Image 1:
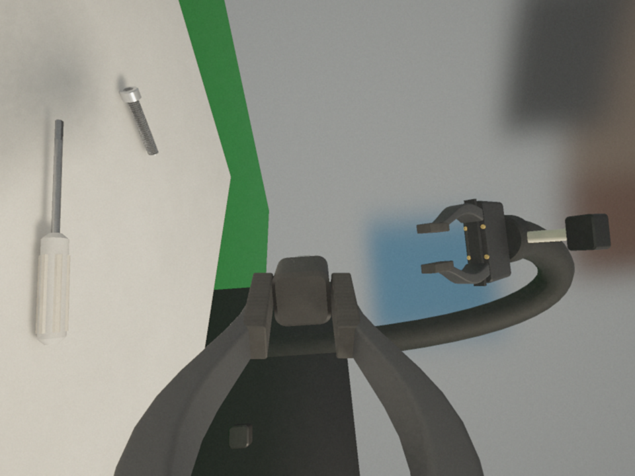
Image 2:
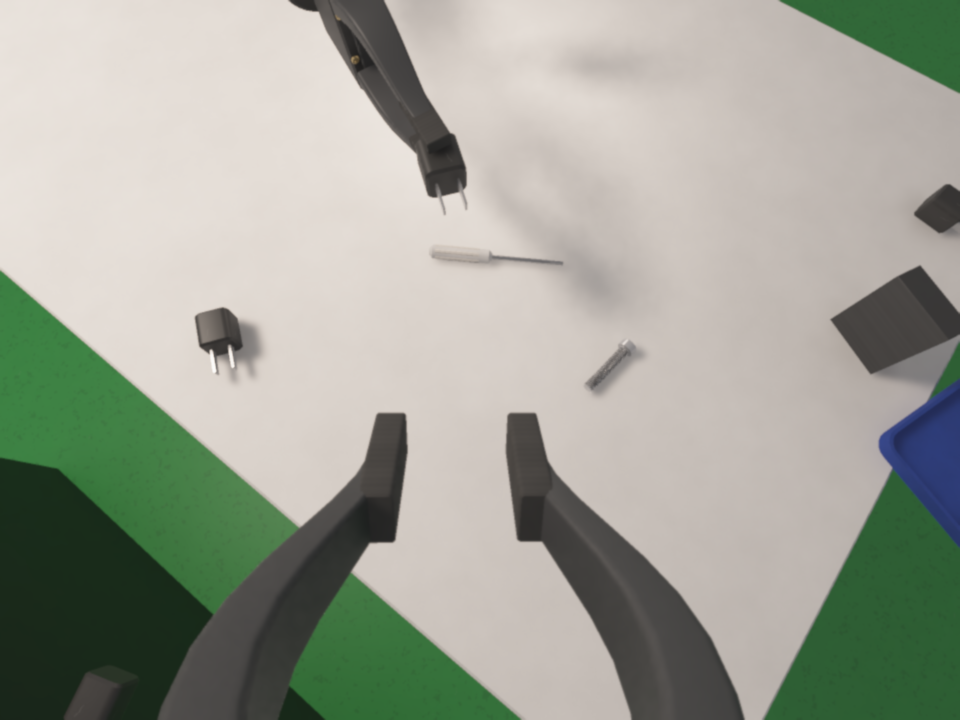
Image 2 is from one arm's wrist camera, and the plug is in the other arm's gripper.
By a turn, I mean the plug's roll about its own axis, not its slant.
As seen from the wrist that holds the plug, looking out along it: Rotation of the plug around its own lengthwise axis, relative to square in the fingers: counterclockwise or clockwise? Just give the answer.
counterclockwise
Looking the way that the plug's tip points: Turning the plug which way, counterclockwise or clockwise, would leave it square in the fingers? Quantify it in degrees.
clockwise, 4.8°
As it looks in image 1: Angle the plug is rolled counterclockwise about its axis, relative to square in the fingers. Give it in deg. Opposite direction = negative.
+4.8
